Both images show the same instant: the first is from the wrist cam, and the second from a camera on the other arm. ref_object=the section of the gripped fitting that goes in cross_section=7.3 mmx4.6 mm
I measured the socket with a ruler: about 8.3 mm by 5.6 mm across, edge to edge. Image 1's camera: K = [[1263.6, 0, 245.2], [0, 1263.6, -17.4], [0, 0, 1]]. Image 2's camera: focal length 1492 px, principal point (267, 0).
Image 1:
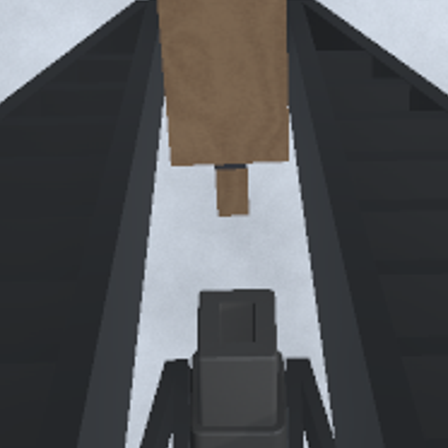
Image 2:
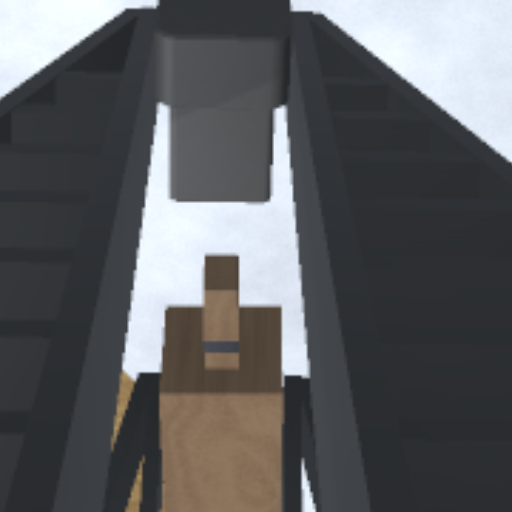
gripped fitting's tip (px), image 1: (233, 200)
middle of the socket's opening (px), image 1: (236, 322)
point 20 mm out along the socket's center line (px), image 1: (236, 221)
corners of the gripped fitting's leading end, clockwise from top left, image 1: (217, 185), (248, 184), (249, 216), (217, 217)
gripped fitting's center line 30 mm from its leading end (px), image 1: (224, 27)
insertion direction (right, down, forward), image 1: [0.00, 0.86, 0.50]
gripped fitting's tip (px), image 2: (221, 272)
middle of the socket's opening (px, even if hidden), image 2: (220, 166)
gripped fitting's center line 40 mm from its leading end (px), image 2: (224, 484)
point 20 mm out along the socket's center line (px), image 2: (217, 291)
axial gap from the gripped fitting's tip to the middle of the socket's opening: 20.4 mm
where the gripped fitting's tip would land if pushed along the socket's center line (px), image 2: (224, 146)
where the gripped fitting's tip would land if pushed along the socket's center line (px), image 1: (234, 302)

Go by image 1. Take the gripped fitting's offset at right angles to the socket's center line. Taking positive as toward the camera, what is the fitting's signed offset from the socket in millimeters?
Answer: -4.1 mm

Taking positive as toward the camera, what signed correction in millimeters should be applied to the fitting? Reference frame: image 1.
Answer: +4.1 mm

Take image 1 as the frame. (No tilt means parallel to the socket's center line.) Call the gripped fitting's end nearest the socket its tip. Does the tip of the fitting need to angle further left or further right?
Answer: Further left

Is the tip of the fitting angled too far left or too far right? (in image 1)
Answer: Too far right

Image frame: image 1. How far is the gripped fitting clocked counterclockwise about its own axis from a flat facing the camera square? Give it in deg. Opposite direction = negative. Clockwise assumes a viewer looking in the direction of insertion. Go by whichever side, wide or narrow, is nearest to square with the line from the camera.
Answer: -1

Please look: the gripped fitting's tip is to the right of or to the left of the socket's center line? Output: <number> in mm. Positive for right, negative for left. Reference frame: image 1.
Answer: -0.4
